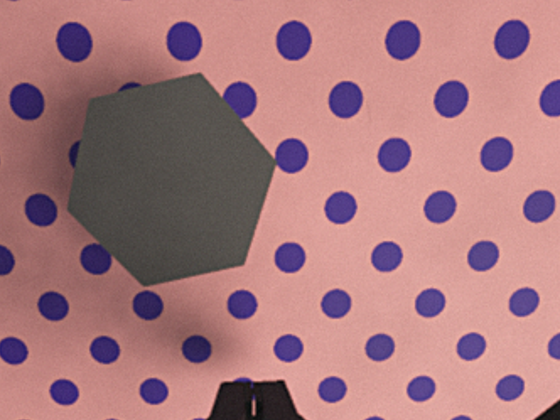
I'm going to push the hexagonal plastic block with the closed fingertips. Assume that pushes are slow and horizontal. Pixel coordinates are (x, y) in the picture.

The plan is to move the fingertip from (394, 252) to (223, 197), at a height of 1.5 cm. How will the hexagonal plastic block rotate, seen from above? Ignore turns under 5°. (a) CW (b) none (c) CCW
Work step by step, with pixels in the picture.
In the picture, it goes mostly left.
The center of mass is at (179, 185).
The push's line passes through the center of mass.
Pushing left, through the center of mass, slides it with almost no turn.
Answer: b
